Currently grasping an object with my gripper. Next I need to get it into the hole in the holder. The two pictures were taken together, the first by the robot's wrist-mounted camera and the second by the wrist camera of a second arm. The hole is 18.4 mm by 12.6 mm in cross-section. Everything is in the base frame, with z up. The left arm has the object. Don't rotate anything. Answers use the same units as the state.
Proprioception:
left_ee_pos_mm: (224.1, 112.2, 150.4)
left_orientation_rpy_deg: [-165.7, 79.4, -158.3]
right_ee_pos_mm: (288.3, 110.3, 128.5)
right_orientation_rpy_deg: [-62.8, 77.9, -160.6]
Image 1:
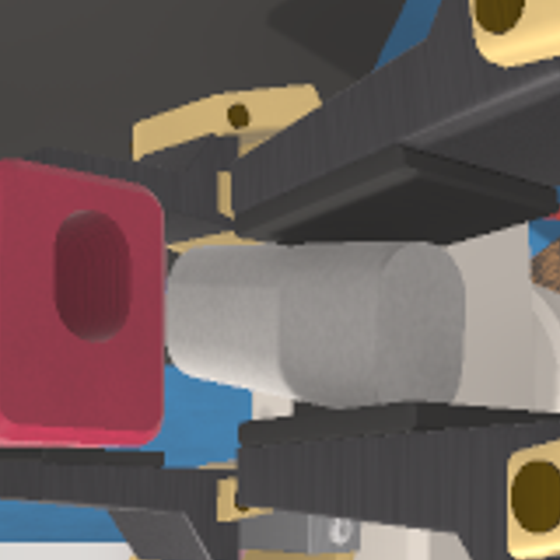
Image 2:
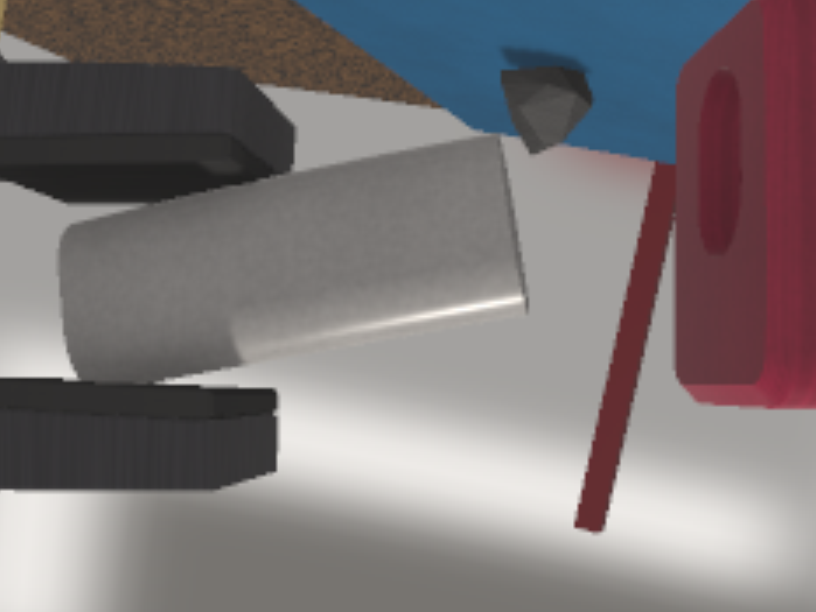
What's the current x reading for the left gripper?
224.1
